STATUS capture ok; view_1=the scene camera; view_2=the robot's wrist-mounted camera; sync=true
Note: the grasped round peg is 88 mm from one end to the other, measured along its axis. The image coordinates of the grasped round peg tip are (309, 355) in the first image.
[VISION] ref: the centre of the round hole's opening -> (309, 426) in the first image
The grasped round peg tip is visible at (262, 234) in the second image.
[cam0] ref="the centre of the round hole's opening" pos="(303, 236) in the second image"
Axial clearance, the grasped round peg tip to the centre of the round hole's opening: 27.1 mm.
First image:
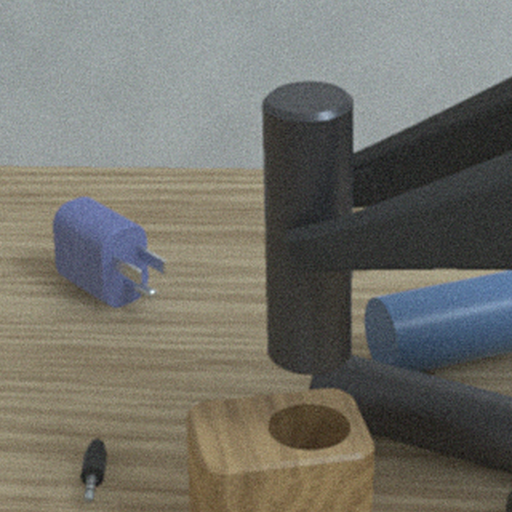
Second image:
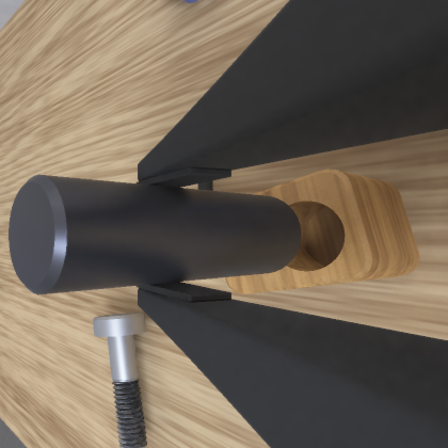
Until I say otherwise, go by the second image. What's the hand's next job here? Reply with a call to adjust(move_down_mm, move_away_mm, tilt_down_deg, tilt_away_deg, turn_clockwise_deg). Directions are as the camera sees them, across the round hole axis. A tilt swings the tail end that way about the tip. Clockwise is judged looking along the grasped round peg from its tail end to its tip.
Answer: adjust(0.0, -0.1, -1, -1, 0)
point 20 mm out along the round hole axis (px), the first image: (309, 374)
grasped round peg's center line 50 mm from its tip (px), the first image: (308, 214)
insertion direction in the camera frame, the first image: [0.05, 0.87, 0.49]
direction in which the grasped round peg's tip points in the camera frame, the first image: [0.06, 0.86, 0.51]
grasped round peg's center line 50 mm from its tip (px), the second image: (155, 234)
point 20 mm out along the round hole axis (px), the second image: (274, 235)
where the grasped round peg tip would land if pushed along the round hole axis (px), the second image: (303, 235)
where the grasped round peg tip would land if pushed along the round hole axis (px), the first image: (308, 426)
